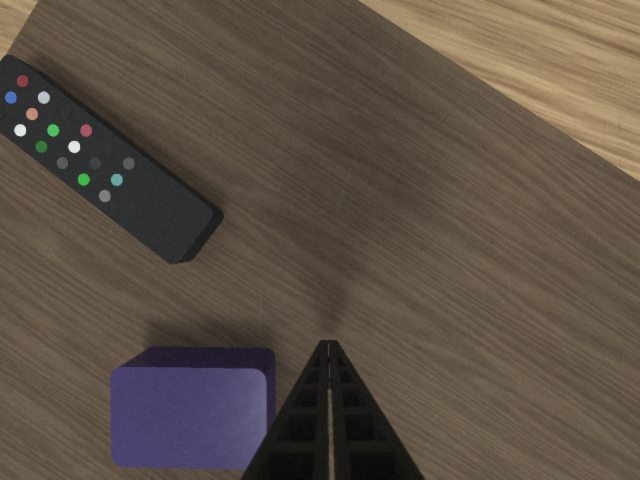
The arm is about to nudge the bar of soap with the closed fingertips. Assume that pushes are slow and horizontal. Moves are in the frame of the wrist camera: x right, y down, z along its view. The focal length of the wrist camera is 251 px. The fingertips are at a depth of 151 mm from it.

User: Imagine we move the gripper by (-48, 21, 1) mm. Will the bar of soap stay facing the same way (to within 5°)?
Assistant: Yes.

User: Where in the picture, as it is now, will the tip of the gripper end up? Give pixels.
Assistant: (249, 381)

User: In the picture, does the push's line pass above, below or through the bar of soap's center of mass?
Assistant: Through it
